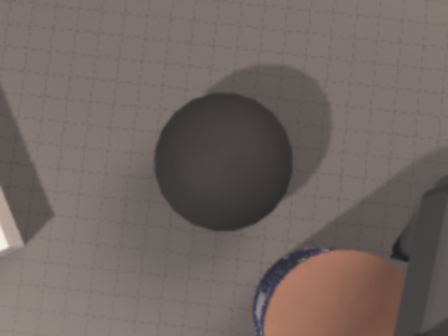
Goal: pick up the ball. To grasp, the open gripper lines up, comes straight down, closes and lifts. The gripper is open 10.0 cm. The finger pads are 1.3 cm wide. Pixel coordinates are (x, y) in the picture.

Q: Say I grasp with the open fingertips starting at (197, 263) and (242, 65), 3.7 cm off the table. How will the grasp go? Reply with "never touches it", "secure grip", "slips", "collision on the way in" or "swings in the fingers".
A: secure grip
